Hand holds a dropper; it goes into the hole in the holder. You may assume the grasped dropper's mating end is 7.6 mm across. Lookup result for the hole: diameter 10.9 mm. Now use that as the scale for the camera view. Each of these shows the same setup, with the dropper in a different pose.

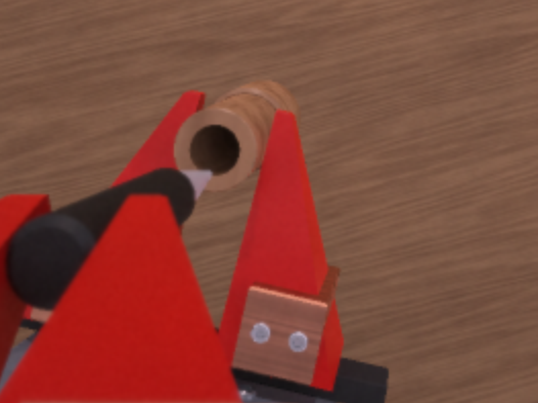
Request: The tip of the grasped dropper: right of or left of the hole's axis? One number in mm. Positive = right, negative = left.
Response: 5.5
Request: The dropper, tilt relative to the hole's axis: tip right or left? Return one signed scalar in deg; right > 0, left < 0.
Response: -3

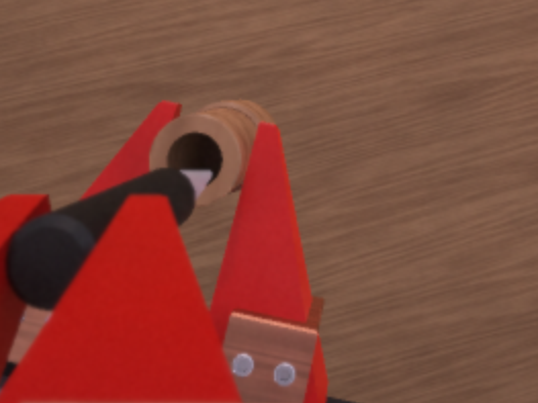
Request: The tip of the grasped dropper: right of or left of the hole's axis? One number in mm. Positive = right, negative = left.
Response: 4.8
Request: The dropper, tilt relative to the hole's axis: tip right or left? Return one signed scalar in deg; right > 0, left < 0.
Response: 1
